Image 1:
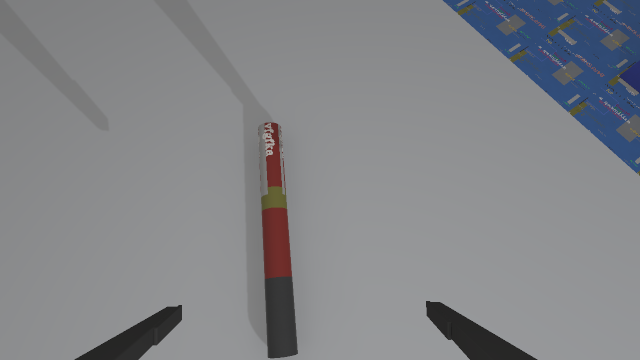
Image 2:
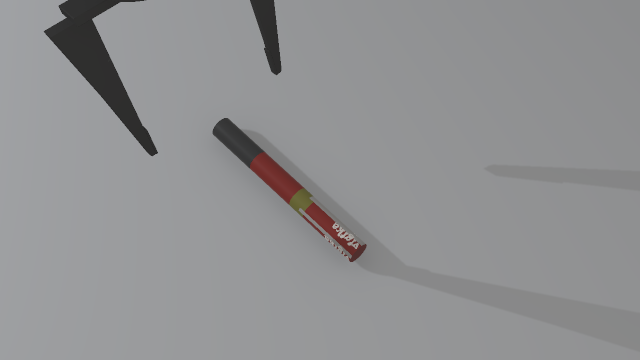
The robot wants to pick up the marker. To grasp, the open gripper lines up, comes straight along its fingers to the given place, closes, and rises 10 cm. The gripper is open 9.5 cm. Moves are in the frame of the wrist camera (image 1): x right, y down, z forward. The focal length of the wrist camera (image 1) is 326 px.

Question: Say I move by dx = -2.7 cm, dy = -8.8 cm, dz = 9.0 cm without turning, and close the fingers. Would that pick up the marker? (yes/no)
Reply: no

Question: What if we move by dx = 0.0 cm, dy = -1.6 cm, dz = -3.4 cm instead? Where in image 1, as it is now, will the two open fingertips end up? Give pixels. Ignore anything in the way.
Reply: (131, 305) and (464, 300)

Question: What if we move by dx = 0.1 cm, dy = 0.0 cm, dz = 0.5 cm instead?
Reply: (189, 306) and (423, 303)

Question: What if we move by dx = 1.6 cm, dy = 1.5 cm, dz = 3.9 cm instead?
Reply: (247, 310) and (433, 307)

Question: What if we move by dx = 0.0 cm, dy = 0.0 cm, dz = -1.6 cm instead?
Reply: (161, 331) and (441, 326)

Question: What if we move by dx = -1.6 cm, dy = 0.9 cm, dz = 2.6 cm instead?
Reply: (170, 308) and (373, 305)

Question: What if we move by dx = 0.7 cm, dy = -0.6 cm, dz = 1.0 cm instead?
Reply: (208, 288) and (434, 285)

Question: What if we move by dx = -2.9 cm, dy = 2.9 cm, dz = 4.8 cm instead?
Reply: (165, 330) and (343, 326)
